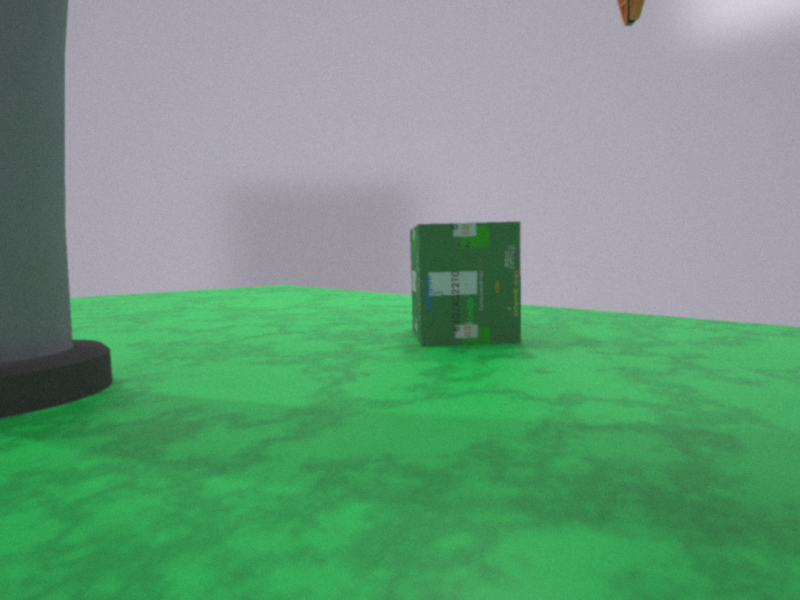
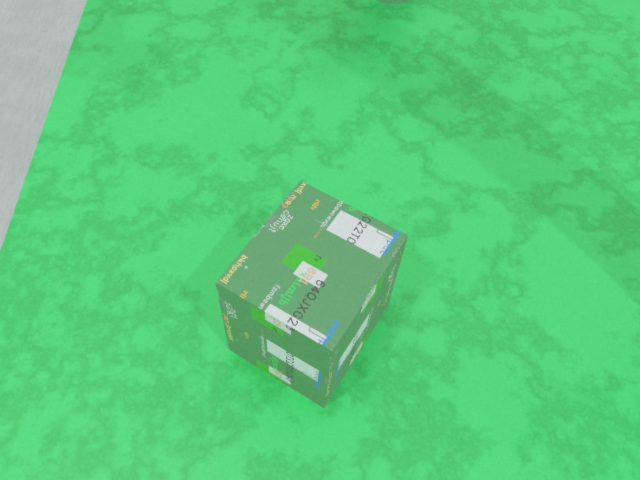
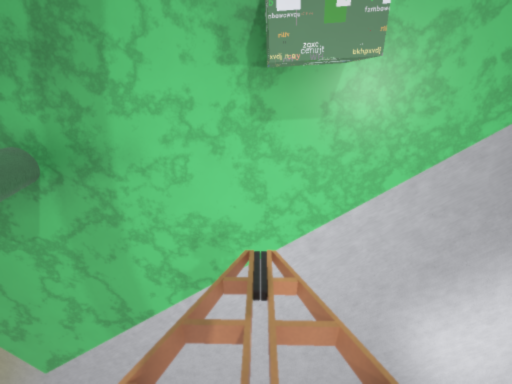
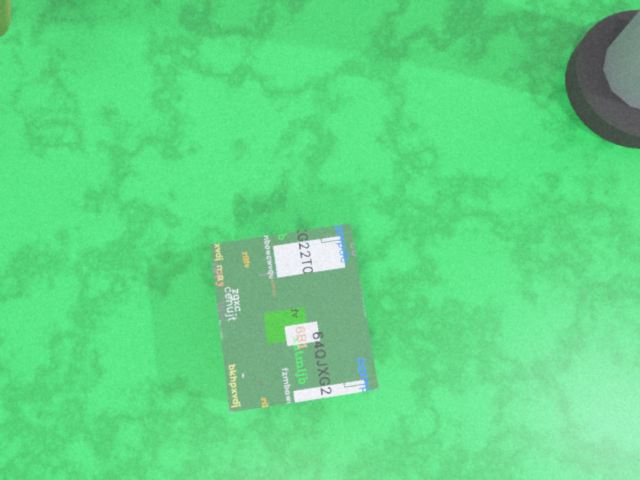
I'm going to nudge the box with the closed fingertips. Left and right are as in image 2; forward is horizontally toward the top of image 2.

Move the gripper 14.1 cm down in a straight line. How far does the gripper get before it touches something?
All the way
